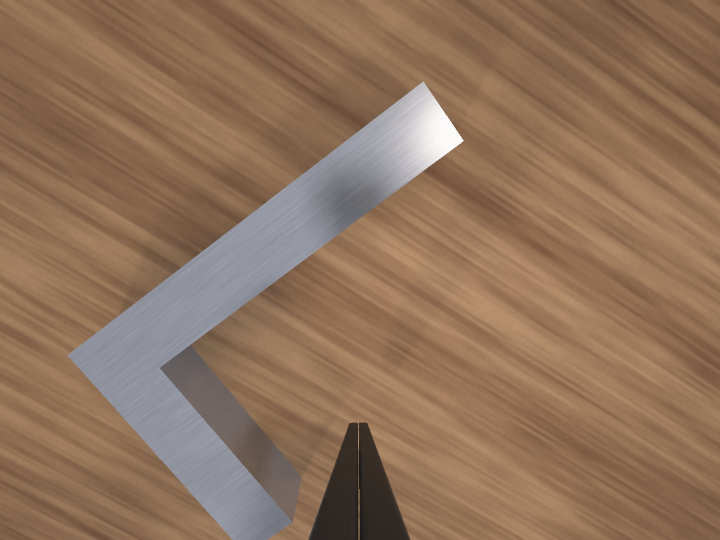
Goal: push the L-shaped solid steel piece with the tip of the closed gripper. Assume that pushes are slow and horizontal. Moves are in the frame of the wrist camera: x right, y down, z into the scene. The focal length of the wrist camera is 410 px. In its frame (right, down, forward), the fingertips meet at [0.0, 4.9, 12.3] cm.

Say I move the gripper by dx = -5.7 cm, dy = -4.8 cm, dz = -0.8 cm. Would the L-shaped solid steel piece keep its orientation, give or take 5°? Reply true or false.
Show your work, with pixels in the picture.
The push goes from [358, 432] to [154, 271].
In the picture, it goes mostly left.
The center of mass is at [248, 316].
The push's line passes below the center of mass.
Pushing left, below the center of mass, turns it clockwise.
Answer: false

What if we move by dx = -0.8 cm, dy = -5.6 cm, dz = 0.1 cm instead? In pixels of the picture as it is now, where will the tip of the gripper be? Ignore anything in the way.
[331, 244]
